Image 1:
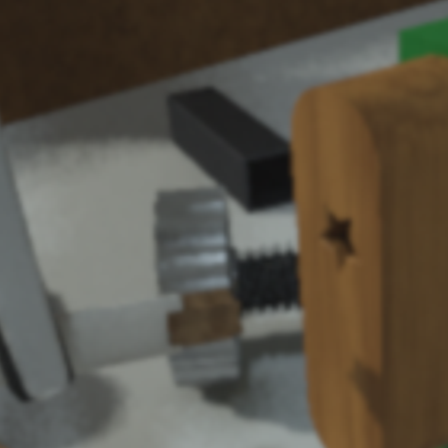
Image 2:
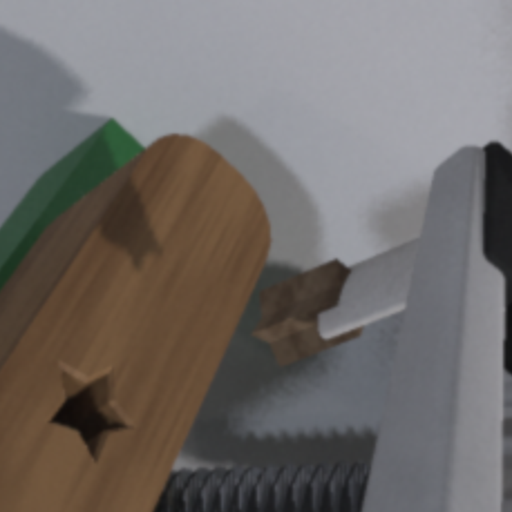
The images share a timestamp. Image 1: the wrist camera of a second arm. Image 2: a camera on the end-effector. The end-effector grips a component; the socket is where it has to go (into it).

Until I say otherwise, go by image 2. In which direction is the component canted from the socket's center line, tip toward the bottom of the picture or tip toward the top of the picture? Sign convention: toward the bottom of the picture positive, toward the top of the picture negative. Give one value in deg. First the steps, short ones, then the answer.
Tip at (276, 326)
20 mm back along its center line: (400, 277)
If it were straight, that would be at (393, 249)
The difference has a component of 26.5 px toward the bottom of the picture
At about 8.78 px/mm, that's 26.5 / 8.78 = 3.0 mm
Its rear end leans asin(3.0 / 20) = 9° that way, so its tip points toward the top of the picture
Final answer: -9
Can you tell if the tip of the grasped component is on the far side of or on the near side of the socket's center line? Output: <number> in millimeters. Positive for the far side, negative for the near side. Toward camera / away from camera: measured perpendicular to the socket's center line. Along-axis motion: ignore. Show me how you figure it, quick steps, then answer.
Image 2: tip at (276, 326), socket at (90, 407)
Image 1: tip at (233, 313), socket at (338, 240)
Let g be the gap along the axis, d the offset away from image 2's camera, and s the offset downward in image 2
s ≈ 4.4 mm
In image 2 it looks 22.1 mm out along the axis: 0.68 g + 0.73 d - 0.01 s = 22.1
In image 1 it looks 5.9 mm across the axis (down is positive): 0.59 d - 0.81 s = 5.9
Solving: g = 15.3 mm, d = 16.0 mm
Final answer: 16.0
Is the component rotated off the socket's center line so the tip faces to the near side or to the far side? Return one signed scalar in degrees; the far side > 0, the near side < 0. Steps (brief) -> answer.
If it were straight, the component would be seen about 51° from end-on
It's seen about 48° from end-on
Its rear end leans 51 - 48 = 3° to the near side, so its tip points to the far side
Final answer: 3
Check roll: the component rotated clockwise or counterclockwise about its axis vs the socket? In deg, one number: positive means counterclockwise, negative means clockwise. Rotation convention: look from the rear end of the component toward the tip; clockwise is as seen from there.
0
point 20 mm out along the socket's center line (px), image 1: (234, 276)
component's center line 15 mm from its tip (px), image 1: (152, 328)
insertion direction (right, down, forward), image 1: [0.83, -0.37, 0.41]
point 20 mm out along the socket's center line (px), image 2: (204, 329)
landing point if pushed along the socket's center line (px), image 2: (194, 381)
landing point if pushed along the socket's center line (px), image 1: (306, 286)
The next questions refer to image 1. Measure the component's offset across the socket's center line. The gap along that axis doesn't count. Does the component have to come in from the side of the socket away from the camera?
Yes
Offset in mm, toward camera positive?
-15.6 mm
